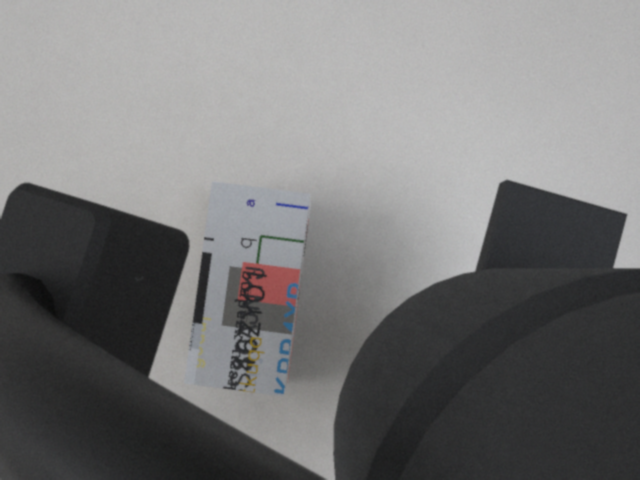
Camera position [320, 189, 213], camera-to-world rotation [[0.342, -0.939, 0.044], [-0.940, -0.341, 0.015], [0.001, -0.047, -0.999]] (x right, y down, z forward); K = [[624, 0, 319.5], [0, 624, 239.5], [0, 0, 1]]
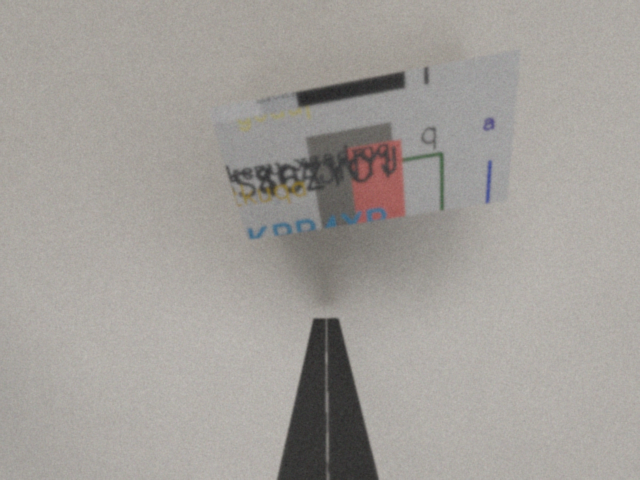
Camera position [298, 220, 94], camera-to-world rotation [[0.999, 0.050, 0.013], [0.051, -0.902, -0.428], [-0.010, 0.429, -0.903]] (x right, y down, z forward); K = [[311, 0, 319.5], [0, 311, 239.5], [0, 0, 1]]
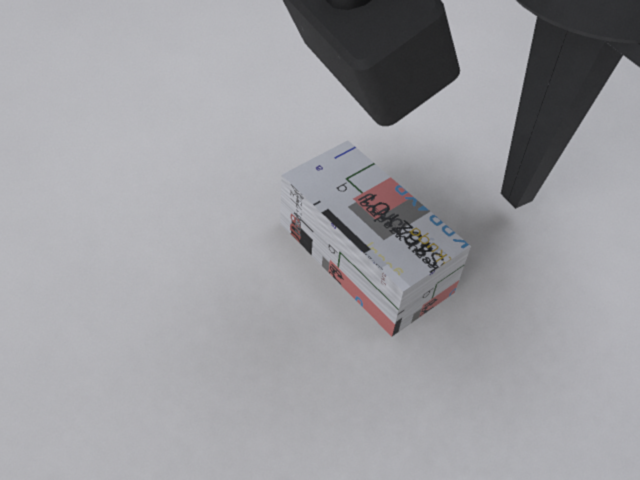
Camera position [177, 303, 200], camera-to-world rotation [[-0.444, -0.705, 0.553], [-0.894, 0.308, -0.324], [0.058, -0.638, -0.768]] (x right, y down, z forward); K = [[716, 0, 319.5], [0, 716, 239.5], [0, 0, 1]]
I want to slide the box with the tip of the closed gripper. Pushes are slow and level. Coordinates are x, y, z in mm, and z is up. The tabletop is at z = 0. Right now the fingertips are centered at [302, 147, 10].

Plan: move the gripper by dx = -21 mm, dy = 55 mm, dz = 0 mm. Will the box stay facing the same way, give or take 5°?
No.

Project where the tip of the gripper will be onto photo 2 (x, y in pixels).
[260, 159]
